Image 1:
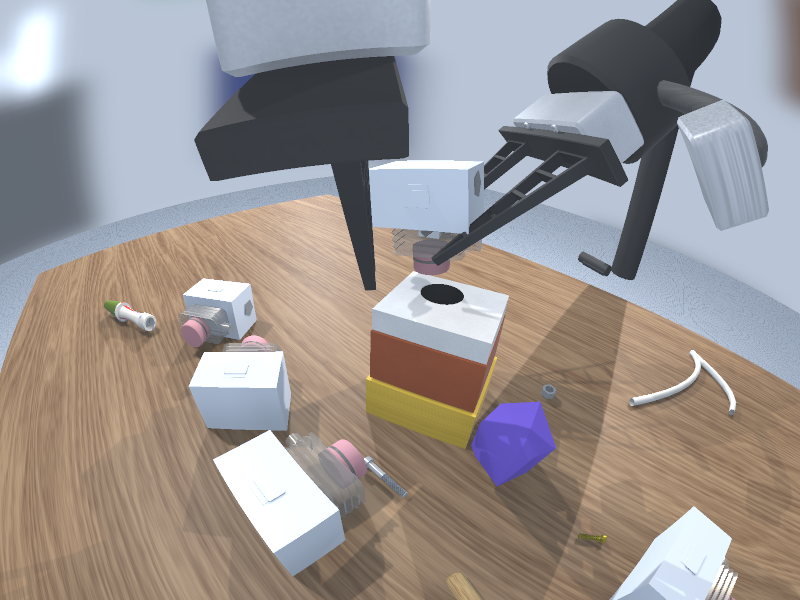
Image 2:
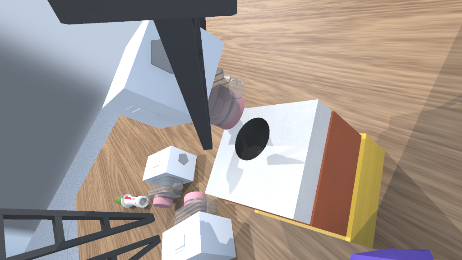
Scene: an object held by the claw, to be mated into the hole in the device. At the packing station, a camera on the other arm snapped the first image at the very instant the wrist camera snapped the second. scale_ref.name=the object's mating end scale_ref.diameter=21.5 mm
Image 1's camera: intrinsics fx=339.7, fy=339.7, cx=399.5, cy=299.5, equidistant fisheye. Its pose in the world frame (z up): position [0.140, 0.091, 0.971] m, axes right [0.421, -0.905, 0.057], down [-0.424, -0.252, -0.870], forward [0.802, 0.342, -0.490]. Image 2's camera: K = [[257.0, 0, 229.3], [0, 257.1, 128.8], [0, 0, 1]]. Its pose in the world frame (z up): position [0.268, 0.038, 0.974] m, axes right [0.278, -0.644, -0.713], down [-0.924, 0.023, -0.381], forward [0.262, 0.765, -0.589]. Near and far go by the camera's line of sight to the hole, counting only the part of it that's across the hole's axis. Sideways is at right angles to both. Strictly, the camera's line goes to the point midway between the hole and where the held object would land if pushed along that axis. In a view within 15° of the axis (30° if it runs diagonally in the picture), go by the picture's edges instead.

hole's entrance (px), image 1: (442, 293)
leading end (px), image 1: (431, 267)
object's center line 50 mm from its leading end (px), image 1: (428, 183)
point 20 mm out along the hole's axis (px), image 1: (446, 260)
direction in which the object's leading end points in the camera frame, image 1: [0.07, 0.87, 0.49]
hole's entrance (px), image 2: (251, 138)
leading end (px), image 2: (232, 112)
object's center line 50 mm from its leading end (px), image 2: (147, 73)
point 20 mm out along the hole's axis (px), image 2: (224, 123)
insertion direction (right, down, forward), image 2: [0.71, 0.38, 0.59]
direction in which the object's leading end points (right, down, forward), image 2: [0.80, 0.33, 0.51]
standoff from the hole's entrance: 8.1 mm
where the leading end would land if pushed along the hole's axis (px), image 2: (242, 118)
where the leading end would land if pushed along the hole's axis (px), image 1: (430, 280)
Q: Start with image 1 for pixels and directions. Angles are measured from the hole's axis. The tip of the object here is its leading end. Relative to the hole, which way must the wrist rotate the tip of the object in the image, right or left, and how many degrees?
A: Left, 7 degrees
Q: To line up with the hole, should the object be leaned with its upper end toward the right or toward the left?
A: Its upper end should be leaned toward the right.
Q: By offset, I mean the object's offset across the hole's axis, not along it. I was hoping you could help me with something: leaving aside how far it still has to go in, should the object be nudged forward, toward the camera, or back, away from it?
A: forward
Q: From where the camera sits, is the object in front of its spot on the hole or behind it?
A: behind
